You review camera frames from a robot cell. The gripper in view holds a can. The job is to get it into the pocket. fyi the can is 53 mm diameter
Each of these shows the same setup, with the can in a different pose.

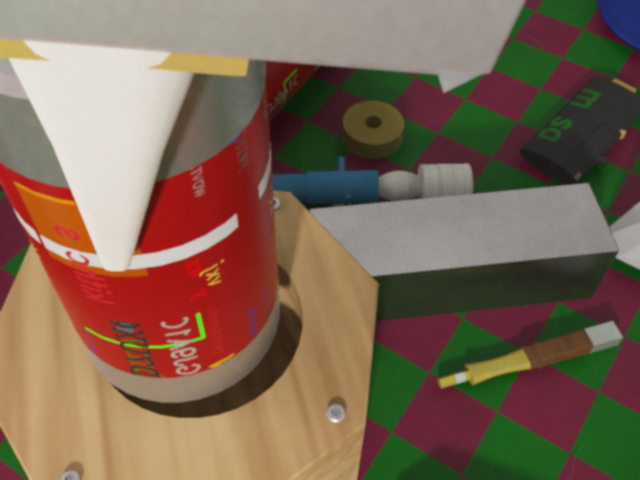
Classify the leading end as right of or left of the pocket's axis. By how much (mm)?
left, 3.9 mm

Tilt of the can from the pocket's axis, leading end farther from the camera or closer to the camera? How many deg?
0°

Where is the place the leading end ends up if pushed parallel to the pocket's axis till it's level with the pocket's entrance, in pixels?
(184, 321)

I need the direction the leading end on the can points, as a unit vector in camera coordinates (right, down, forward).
[-0.01, 0.59, 0.81]

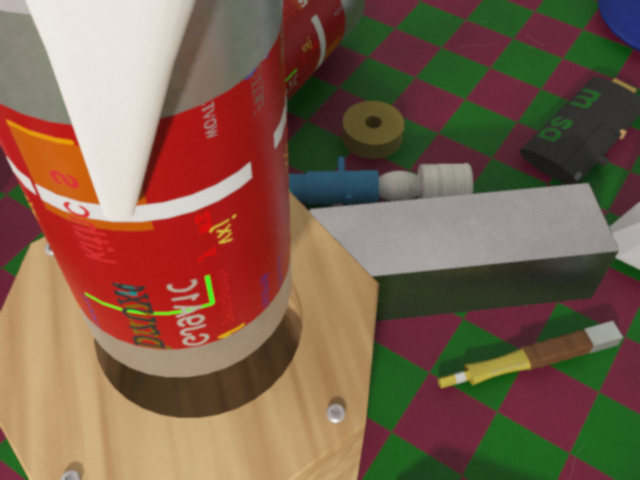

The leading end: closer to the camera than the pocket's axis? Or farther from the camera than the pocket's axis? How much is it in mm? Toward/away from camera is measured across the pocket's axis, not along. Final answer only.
closer, 0.4 mm

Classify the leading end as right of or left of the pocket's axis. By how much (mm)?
left, 0.5 mm

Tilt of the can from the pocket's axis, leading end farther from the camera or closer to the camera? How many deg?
0°

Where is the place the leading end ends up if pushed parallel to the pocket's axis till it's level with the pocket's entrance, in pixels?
(197, 321)

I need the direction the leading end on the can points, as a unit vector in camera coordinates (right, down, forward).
[-0.01, 0.59, 0.81]

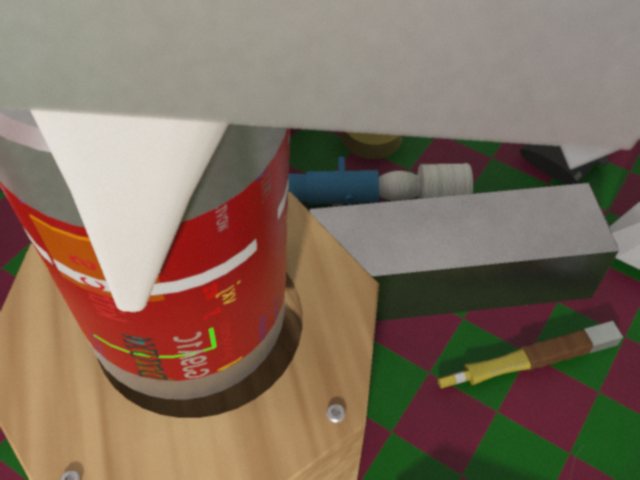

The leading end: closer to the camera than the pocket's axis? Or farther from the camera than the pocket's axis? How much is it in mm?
farther, 1.2 mm

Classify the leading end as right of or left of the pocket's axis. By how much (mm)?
left, 2.3 mm

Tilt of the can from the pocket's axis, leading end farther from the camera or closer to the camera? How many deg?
farther, 6°

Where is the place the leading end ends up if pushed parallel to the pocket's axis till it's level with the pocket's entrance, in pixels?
(190, 318)

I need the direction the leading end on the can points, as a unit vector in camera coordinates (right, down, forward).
[-0.05, 0.50, 0.86]
